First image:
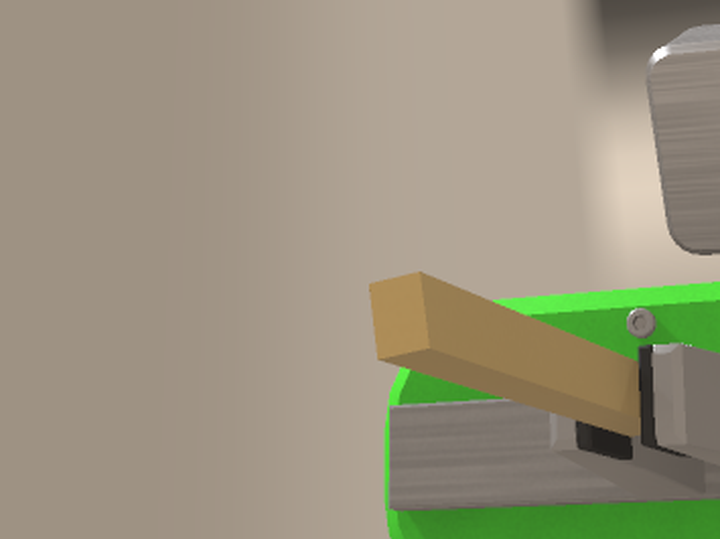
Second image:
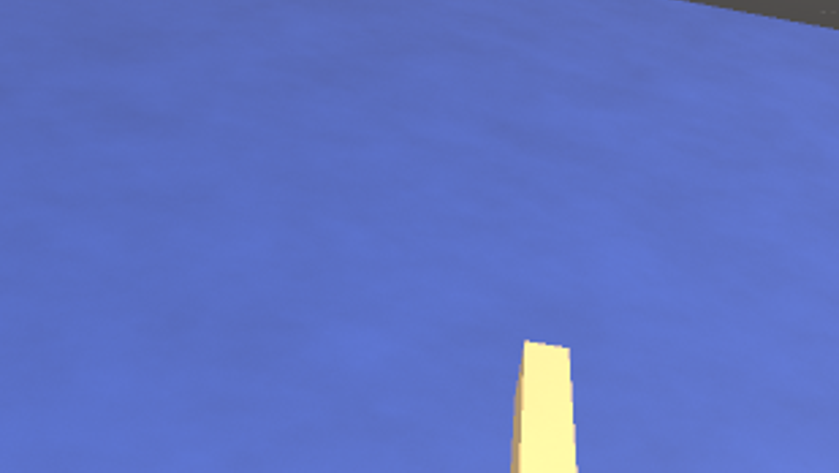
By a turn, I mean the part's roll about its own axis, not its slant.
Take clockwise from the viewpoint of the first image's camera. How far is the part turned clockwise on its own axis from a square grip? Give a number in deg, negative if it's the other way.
-8
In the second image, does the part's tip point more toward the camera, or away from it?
away
